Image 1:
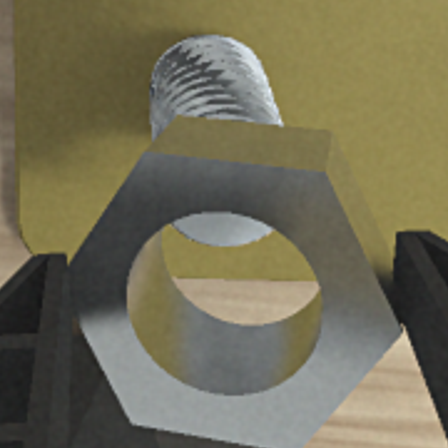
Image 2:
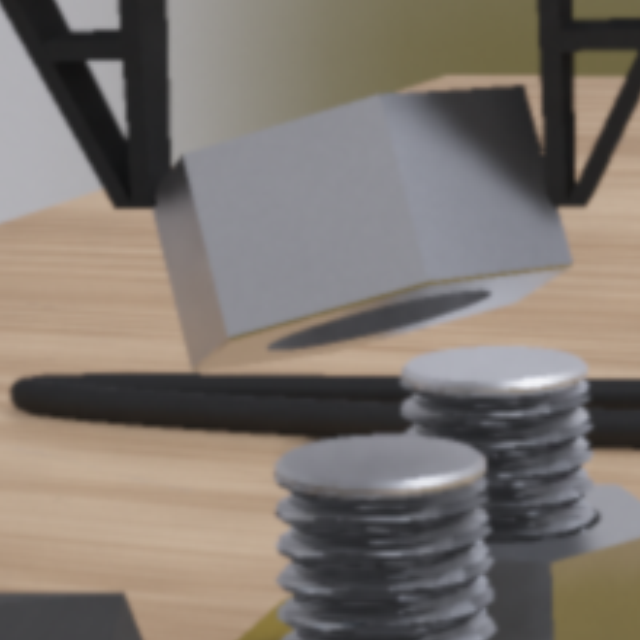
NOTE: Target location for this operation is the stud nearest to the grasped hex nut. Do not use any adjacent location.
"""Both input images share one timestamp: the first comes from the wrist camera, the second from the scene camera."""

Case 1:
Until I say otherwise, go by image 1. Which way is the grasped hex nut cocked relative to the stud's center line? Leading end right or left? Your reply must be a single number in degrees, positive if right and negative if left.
12
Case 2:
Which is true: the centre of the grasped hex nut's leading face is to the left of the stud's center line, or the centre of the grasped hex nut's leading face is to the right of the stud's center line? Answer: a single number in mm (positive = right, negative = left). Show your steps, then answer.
Leading end at [244, 247], stud at [229, 191]
Gap along the axis ≈ 12.7 mm
Pushed straight on, it lands at [232, 191]
Its miss has a component of 2.8 px right
Scale that way ≈ 7.36 px/mm
Offset = 2.8 / 7.36 = 0.4 mm
Final answer: 0.4
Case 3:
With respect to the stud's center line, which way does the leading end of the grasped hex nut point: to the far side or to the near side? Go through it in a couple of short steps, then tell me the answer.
Leading end at [244, 247]
10 mm back along its center line: [232, 279]
If it were straight, that would be at [255, 299]
The difference has a component of 20.2 px to the near side
At about 6.93 px/mm, that's 20.2 / 6.93 = 2.9 mm
Its rear end leans asin(2.9 / 10) = 17° that way, so its leading end points to the far side
Final answer: Far side
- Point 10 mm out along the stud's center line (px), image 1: [238, 234]
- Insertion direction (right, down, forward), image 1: [-0.04, -0.47, 0.88]
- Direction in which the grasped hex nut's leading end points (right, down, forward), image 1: [0.24, -0.24, 0.94]
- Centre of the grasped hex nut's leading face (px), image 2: [378, 321]
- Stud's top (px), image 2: [379, 457]
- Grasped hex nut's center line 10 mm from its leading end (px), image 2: [351, 215]
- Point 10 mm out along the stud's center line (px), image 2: [375, 350]
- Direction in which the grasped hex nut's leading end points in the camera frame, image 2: [0.22, 0.95, -0.21]
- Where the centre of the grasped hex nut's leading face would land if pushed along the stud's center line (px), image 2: [384, 458]
